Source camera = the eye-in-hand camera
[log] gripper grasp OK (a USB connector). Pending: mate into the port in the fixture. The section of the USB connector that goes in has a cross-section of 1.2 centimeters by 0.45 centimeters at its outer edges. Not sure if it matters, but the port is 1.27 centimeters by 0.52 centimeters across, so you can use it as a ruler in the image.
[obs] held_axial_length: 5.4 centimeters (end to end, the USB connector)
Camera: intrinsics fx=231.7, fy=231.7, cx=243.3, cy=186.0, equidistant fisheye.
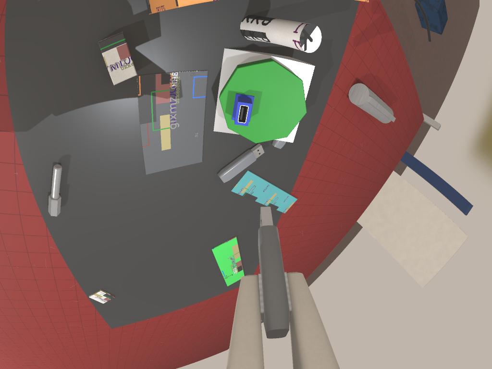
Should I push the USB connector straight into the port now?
No. Turn the USB connector 11° clockwise, as seen from its back end. Move the USB connector 6.9 mm to the left and 17.6 mm toward the viewer. Then slide it straight in.
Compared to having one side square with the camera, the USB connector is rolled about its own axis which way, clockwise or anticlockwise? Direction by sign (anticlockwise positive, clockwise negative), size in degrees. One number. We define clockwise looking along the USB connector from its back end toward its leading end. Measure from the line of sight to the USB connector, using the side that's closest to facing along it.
-6
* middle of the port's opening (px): (243, 114)
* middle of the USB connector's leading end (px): (265, 215)
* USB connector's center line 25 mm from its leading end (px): (270, 261)
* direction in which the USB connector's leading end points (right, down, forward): [-0.02, -0.62, 0.78]
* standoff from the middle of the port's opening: 83.7 mm
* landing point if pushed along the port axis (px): (254, 135)
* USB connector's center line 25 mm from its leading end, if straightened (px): (270, 261)
